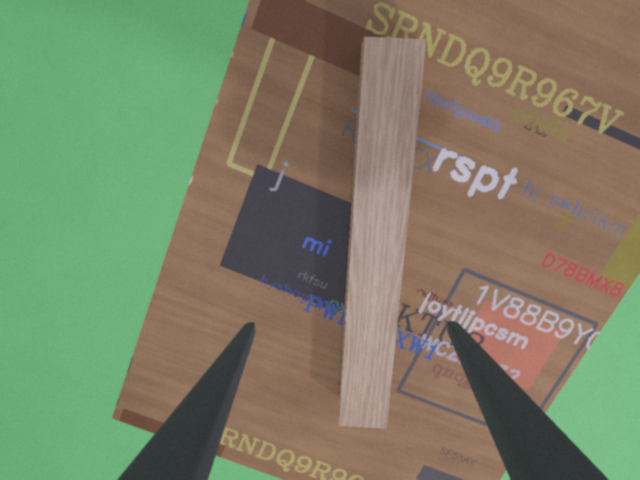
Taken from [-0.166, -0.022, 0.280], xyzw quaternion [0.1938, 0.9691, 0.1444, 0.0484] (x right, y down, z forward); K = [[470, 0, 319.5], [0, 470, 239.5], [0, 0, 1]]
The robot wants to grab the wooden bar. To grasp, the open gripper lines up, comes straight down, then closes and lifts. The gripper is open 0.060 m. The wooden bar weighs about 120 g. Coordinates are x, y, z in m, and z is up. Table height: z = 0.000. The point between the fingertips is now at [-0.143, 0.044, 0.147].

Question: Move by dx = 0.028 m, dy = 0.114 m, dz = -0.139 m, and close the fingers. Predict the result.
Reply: It's held firmly, and lifts cleanly.
